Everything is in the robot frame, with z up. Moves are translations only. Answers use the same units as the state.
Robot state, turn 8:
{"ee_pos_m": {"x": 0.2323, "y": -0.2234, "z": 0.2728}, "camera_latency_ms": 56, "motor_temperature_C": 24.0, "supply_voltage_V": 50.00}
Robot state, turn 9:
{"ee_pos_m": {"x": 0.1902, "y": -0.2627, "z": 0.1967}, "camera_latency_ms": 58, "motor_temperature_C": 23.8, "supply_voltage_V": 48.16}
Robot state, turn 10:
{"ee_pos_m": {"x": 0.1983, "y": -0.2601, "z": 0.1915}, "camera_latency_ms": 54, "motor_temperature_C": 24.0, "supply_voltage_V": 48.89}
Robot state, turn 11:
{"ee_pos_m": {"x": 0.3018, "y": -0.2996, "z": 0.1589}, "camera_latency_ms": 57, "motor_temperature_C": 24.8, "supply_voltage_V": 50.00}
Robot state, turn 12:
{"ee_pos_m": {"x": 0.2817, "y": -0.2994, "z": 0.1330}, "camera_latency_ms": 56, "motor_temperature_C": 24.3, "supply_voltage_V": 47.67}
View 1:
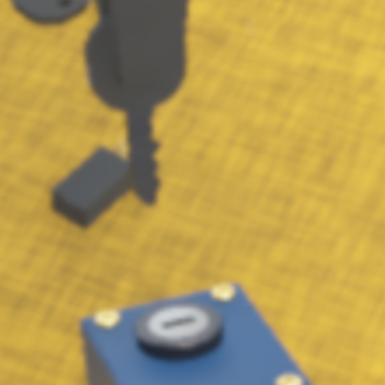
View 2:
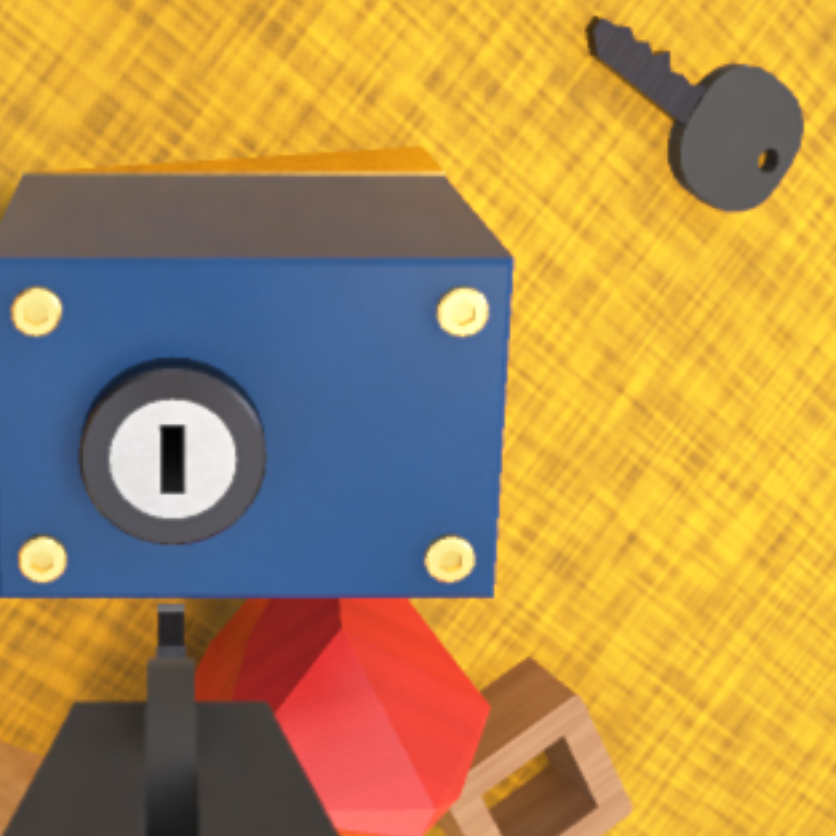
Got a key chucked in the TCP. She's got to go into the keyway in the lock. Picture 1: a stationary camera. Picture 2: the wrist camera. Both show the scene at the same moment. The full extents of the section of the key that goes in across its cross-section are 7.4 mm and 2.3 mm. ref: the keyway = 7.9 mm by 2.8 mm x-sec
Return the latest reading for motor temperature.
24.3 C
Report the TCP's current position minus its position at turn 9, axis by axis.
{"x": 0.0915, "y": -0.0367, "z": -0.0637}
